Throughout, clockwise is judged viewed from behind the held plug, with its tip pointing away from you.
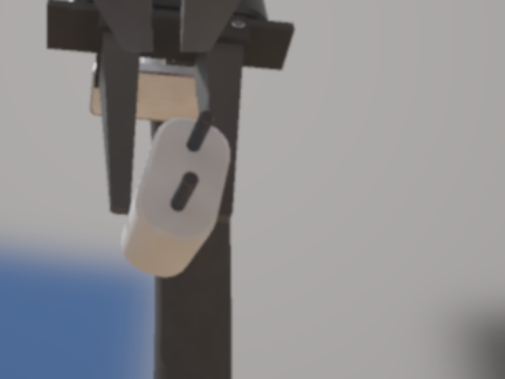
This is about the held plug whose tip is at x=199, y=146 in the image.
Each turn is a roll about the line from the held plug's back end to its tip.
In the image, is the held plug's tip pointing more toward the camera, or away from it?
Toward
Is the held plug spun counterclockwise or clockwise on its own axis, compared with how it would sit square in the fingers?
Counterclockwise
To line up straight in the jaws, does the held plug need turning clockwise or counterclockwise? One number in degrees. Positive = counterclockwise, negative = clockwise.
-13.3
